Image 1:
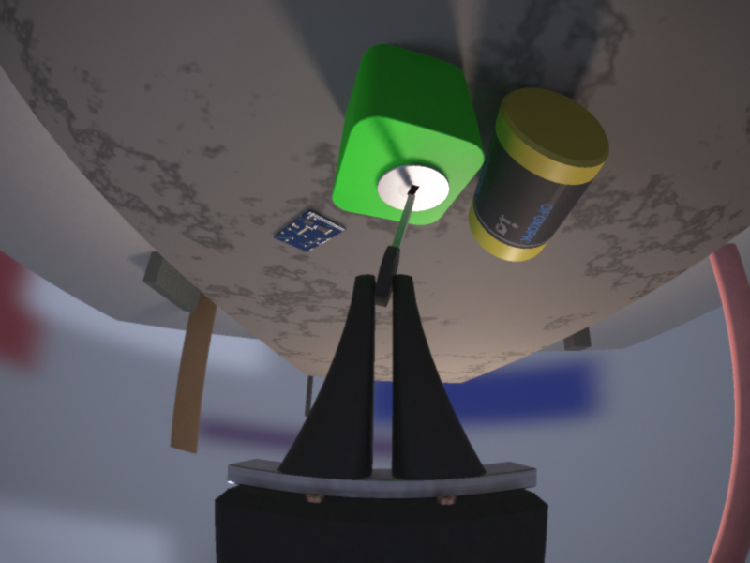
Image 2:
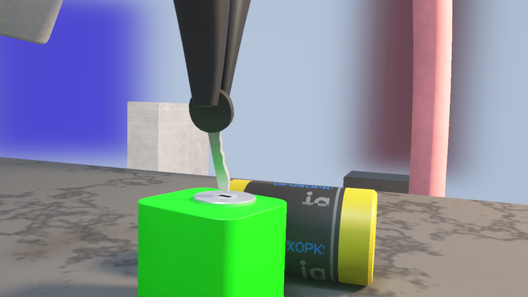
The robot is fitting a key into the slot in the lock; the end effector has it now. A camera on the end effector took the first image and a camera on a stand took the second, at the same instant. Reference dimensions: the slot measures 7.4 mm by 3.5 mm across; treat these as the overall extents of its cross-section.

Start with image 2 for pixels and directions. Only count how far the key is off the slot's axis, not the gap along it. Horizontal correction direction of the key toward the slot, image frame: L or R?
L
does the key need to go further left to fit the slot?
yes
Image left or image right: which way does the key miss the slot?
Image right
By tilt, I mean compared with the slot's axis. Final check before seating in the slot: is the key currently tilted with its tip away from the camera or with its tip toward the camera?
It is tilted with its tip 10° away from the camera.
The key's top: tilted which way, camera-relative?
Toward the camera.
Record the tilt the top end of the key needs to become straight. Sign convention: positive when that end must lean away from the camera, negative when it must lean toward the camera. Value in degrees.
10°
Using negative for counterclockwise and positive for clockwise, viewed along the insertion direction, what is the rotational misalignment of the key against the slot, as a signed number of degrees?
-17°
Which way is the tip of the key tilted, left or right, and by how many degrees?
Right, 11 degrees
